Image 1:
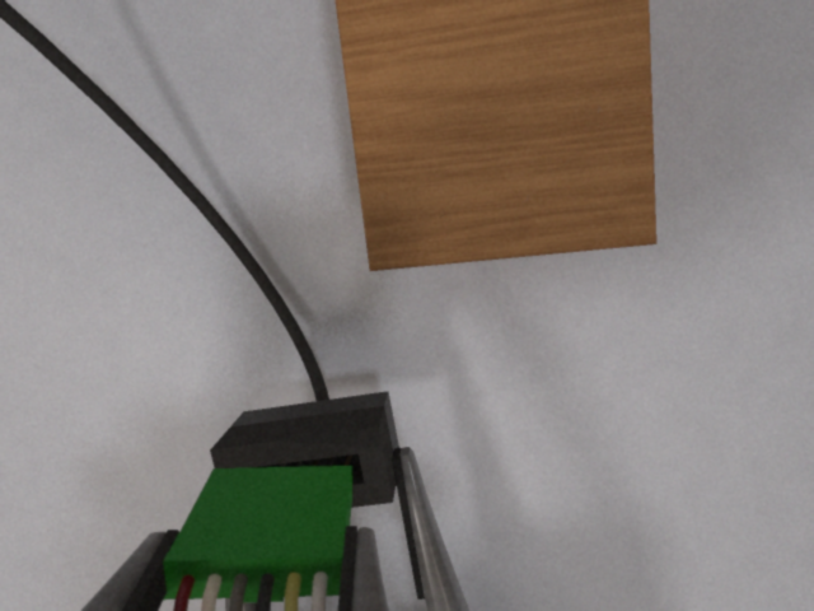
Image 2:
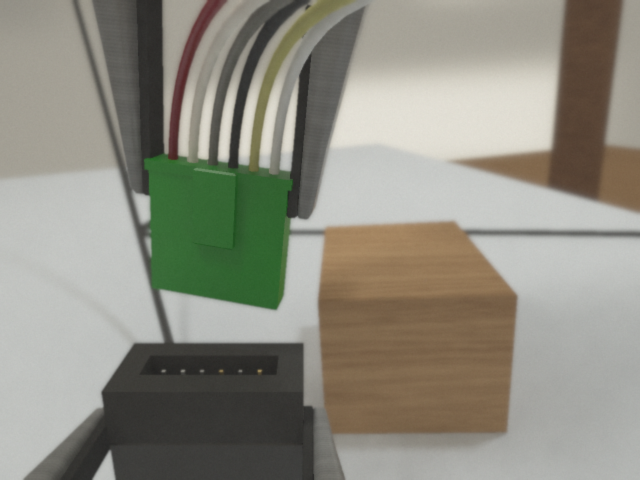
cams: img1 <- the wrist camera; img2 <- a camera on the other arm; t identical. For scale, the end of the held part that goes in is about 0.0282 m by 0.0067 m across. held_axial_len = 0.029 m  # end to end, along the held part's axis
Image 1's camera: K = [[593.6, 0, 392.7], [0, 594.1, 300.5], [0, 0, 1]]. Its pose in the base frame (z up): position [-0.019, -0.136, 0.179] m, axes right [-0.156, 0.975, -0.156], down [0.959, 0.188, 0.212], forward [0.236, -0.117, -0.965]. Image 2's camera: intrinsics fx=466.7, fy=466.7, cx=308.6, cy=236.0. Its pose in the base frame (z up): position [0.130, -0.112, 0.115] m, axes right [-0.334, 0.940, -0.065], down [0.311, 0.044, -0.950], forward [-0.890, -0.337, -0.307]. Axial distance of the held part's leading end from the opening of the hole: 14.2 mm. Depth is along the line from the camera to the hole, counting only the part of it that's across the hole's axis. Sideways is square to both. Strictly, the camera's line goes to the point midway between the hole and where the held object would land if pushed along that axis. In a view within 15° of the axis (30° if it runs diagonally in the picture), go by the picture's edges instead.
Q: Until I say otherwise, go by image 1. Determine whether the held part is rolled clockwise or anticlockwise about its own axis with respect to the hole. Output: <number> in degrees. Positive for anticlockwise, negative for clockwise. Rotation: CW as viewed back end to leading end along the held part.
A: -10
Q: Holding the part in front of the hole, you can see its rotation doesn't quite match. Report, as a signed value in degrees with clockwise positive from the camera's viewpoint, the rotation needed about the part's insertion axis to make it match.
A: -10 degrees
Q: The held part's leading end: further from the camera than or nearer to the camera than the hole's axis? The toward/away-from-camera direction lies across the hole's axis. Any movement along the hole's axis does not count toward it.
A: Nearer
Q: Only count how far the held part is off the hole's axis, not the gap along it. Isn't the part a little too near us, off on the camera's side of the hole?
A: Yes
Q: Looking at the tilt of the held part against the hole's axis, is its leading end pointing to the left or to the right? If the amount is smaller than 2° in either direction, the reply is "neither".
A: Left
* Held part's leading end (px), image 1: (283, 481)
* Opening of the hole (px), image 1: (300, 476)
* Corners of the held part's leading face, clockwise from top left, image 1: (213, 467), (351, 465), (352, 494), (216, 496)
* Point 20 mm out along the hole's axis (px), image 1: (276, 525)
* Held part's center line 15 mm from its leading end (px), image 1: (270, 525)
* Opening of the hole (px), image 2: (211, 364)
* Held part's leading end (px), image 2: (218, 293)
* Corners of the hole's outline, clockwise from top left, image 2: (150, 355), (278, 355), (276, 375), (138, 375)
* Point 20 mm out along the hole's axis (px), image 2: (204, 280)
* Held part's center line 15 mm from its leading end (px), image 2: (220, 230)
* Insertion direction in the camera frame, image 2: [0.00, 0.95, 0.31]
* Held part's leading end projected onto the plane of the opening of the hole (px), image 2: (222, 349)
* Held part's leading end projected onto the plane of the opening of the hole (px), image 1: (300, 450)
